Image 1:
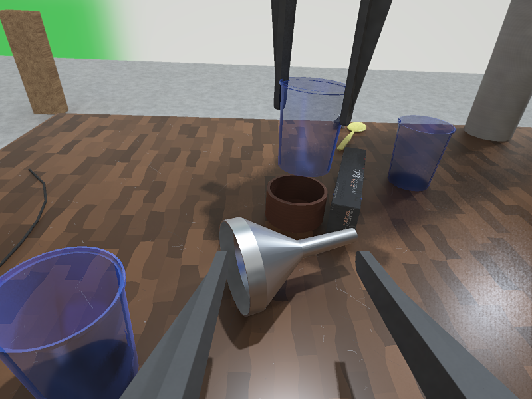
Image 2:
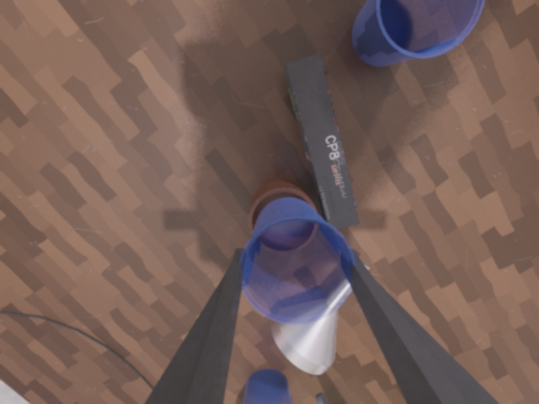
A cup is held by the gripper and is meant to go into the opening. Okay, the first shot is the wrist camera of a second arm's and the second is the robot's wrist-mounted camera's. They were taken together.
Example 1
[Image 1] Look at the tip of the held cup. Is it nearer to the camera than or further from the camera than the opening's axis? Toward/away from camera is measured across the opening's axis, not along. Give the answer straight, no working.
Further
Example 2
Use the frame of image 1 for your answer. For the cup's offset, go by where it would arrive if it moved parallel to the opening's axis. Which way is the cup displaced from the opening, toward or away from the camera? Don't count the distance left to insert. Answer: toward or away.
away
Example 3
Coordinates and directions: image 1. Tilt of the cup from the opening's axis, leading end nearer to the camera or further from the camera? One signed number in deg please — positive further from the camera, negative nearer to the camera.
-3
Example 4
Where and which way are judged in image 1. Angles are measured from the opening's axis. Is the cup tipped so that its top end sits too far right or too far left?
right
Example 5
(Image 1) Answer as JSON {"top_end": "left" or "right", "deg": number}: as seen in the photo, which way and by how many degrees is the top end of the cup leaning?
{"top_end": "right", "deg": 2}
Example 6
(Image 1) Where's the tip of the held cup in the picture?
[303, 165]
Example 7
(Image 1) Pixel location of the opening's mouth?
[297, 188]
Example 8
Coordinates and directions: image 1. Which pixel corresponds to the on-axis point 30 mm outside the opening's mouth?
[300, 157]
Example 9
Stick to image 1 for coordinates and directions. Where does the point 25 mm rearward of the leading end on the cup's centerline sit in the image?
[308, 137]
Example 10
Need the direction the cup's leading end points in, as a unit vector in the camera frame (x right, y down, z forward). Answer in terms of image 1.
[-0.08, 0.86, 0.50]
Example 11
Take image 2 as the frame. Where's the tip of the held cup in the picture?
[287, 228]
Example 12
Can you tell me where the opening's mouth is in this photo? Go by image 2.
[283, 222]
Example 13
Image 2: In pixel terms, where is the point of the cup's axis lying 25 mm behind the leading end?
[290, 241]
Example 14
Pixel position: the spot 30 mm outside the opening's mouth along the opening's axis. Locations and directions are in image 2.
[285, 238]
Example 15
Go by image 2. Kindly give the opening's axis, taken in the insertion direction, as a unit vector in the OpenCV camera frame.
[0.00, -0.29, 0.96]
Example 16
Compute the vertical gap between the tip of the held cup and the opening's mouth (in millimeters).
21.7
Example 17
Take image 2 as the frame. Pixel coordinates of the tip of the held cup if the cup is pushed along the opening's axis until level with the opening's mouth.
[286, 218]
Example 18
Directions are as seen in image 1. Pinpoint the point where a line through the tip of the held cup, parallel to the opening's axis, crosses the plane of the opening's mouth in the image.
[301, 187]
